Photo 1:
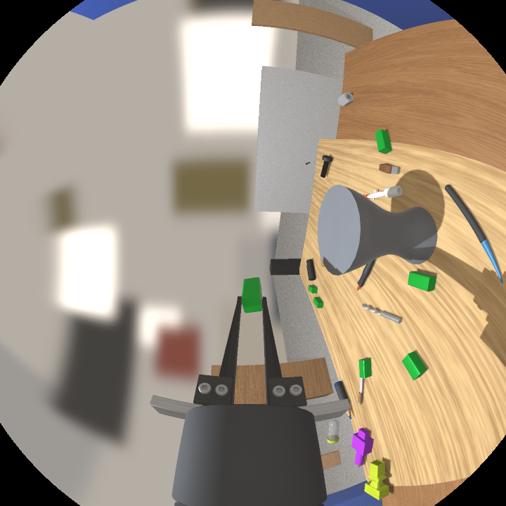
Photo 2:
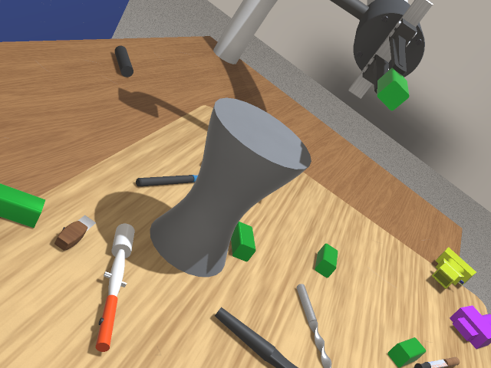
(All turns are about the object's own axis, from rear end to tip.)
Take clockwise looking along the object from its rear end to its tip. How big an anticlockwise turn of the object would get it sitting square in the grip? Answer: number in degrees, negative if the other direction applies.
-11.8

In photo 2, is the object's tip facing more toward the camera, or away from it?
Toward

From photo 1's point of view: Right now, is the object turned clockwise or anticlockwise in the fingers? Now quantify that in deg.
Anticlockwise, 11.8 degrees
